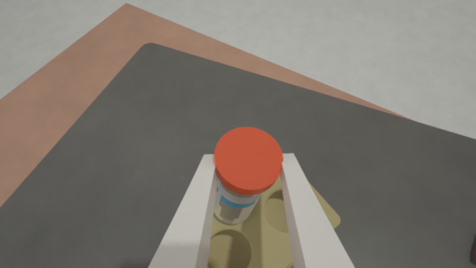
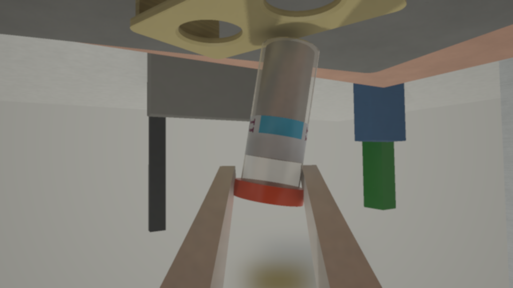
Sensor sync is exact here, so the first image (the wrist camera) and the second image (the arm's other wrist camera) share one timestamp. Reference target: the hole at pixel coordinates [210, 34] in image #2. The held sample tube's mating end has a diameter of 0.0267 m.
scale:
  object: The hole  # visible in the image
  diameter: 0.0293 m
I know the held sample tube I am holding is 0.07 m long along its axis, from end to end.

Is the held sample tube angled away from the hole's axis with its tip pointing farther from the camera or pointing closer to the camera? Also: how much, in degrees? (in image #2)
Farther, 1°
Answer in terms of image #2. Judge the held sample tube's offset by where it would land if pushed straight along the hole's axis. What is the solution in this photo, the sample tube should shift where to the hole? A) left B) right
A
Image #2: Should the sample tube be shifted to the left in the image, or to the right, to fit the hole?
It should be shifted to the left.
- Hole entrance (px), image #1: (287, 208)
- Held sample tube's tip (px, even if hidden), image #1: (232, 203)
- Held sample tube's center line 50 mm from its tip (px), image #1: (243, 174)
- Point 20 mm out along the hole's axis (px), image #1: (290, 198)
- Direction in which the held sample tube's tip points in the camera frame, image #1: [-0.13, 0.51, 0.85]
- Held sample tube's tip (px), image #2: (290, 47)
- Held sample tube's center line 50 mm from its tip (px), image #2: (274, 154)
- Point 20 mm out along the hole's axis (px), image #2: (211, 77)
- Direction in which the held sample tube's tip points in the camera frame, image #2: [0.15, -0.99, 0.05]
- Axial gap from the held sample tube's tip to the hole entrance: 0.0065 m
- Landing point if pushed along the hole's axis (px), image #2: (290, 33)
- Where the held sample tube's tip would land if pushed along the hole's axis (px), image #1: (232, 207)
